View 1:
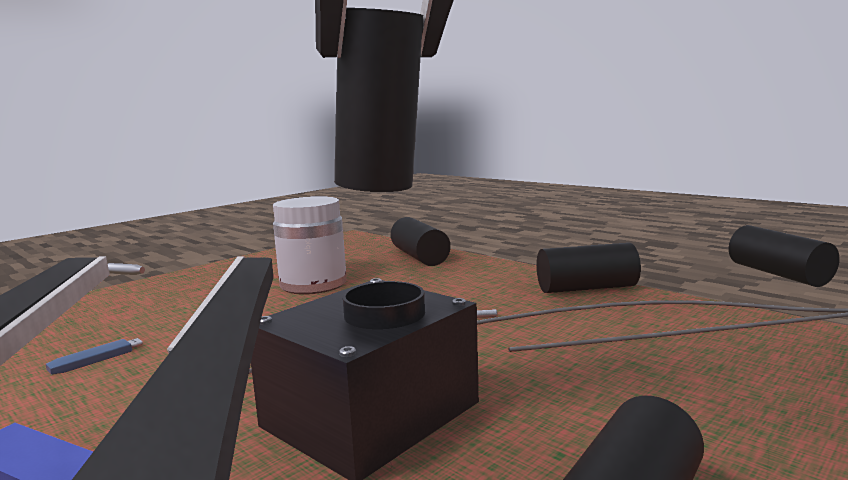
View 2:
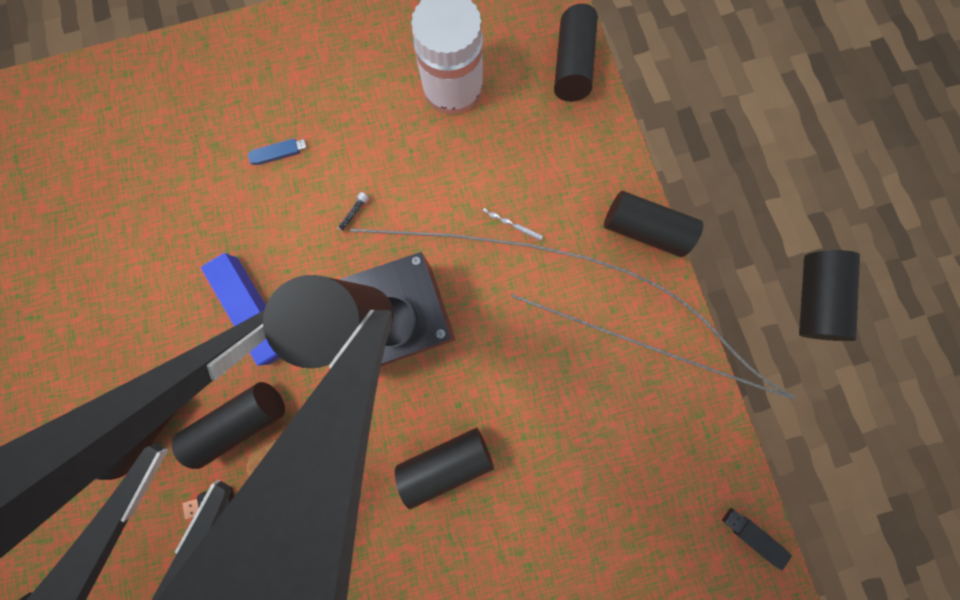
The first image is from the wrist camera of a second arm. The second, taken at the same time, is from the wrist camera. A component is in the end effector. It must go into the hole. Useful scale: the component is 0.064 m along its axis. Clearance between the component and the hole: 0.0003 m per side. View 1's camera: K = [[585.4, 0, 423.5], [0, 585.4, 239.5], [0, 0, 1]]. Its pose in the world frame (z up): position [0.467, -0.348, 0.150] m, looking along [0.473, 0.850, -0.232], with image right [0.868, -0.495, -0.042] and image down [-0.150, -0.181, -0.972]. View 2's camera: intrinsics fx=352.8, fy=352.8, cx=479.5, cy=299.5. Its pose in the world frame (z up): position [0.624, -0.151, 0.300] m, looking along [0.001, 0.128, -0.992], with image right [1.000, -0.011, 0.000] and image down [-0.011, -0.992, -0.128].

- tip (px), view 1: [373, 183]
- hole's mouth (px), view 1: [383, 293]
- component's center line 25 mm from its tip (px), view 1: [376, 120]
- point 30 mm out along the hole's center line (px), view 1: [379, 223]
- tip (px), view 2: [363, 315]
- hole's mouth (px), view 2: [389, 321]
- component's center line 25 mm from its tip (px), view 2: [348, 317]
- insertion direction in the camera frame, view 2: [0.00, 0.13, 0.99]
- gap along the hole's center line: 46.9 mm
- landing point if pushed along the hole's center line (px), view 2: [387, 321]
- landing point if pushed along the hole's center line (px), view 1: [380, 294]
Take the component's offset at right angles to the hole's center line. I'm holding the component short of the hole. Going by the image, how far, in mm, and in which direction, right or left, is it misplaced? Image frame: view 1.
1.3 mm, left
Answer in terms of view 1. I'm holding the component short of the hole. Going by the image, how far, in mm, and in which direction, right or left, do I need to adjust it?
1.3 mm, right
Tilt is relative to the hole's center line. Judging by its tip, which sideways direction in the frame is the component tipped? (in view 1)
Left
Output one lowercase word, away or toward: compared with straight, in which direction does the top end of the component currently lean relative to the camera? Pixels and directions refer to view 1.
toward
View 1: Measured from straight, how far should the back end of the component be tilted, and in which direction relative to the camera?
4.6°, away from the camera
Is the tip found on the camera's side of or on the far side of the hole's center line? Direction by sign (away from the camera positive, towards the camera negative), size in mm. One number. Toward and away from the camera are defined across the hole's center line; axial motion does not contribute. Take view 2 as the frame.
1.4
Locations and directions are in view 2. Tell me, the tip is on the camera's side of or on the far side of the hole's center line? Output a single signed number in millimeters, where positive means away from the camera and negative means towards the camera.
1.4
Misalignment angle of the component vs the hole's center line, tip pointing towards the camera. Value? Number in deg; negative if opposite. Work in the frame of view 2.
-5.1
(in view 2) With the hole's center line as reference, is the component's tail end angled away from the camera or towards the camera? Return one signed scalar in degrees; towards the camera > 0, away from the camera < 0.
5.1
